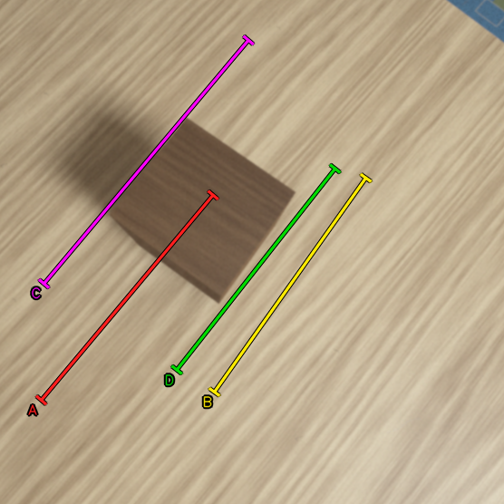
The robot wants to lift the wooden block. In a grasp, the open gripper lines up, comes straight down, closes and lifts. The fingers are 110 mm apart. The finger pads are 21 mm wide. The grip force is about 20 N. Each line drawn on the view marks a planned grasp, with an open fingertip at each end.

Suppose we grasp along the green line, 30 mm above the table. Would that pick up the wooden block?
Yes.
